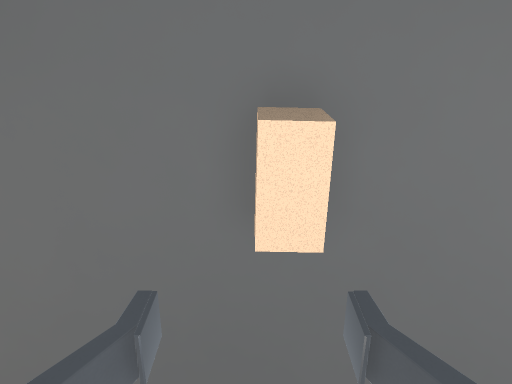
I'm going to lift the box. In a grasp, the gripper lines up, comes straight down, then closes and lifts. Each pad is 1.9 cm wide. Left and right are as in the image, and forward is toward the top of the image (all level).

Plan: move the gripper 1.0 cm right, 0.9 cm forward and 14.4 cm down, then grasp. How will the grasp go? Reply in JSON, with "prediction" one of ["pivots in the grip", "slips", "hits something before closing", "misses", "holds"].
{"prediction": "hits something before closing"}

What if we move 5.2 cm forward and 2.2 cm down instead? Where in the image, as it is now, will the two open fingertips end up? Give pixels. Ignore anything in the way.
[161, 156] and [343, 156]

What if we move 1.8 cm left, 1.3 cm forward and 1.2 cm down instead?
[115, 263] and [291, 263]

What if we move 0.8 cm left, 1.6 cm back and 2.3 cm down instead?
[156, 308] and [310, 308]

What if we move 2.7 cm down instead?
[174, 271] and [330, 271]
